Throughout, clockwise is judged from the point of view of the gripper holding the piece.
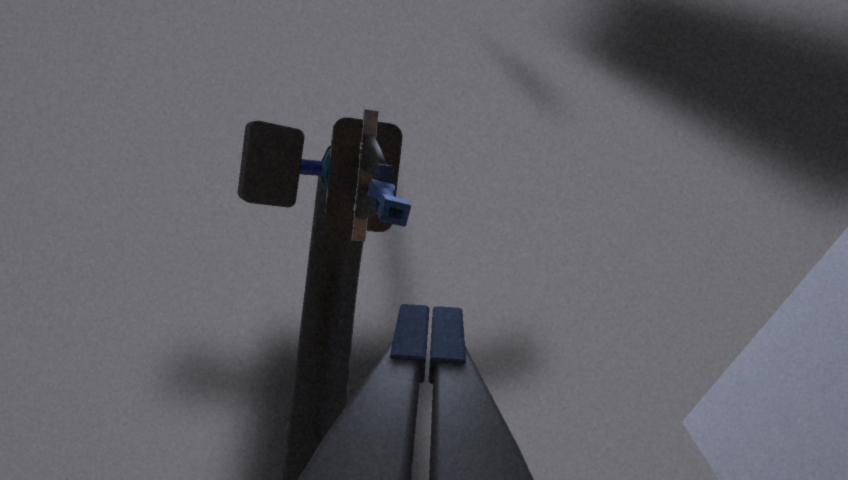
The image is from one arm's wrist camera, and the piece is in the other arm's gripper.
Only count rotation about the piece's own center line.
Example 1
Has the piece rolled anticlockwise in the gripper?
Yes
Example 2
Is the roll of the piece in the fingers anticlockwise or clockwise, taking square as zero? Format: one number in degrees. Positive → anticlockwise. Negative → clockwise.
8
